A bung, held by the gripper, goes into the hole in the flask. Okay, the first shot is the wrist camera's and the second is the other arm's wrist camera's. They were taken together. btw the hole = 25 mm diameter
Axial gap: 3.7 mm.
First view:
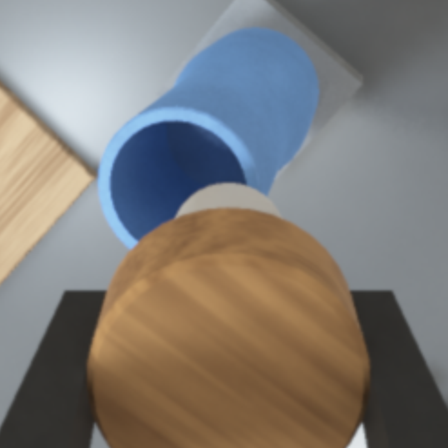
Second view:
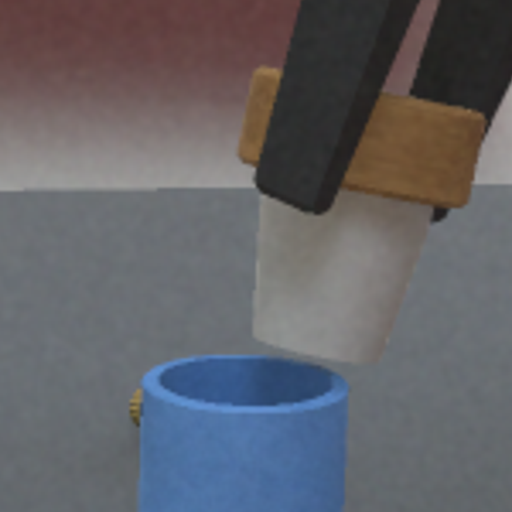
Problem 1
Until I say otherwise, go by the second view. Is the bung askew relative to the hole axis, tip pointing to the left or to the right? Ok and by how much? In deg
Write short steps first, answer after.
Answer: Tip at (316, 348)
30 mm back along its center line: (359, 145)
If it were straight, that would be at (324, 144)
The difference has a component of 35.1 px to the right
At about 6.97 px/mm, that's 35.1 / 6.97 = 5.0 mm
Its tail end leans asin(5.0 / 30) = 10° that way, so its tip points to the left
Answer: left, 10°

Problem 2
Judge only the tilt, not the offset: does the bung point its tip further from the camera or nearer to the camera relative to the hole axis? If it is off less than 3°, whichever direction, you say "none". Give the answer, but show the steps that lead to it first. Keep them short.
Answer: If it were straight, the bung would be seen about 75° from end-on
It's seen about 83° from end-on
Its tail end leans 83 - 75 = 8° further from the camera, so its tip points nearer to the camera
Answer: nearer

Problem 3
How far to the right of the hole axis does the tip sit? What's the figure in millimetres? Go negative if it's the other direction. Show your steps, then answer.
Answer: Tip at (316, 348), hole at (245, 380)
Gap along the axis ≈ 3.7 mm
Pushed straight in, it lands at (315, 372)
Its miss has a component of 69.2 px to the right
Scale that way ≈ 6.95 px/mm
Offset = 69.2 / 6.95 = 10.0 mm
Answer: 10.0

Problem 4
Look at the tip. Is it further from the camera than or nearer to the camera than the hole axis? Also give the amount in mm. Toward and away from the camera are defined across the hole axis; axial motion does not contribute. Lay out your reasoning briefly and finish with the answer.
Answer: The second view: tip at (316, 348), hole at (245, 380)
The first view: tip at (228, 235), hole at (177, 189)
Let g be the gap along the axis, d the offset away from the second view's camera, and s the offset to the right in the second view
s ≈ 10.0 mm
In the second view it looks 5.1 mm out along the axis: 0.96 g + 0.27 d = 5.1
In the first view it looks 0.5 mm out along the axis: 0.41 g - 0.83 d + 0.39 s = 0.5
Solving: g = 3.7 mm, d = 5.9 mm
Answer: further, 5.9 mm
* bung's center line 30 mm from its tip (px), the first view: (228, 346)
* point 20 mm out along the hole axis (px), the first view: (142, 234)
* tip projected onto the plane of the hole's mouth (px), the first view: (232, 227)
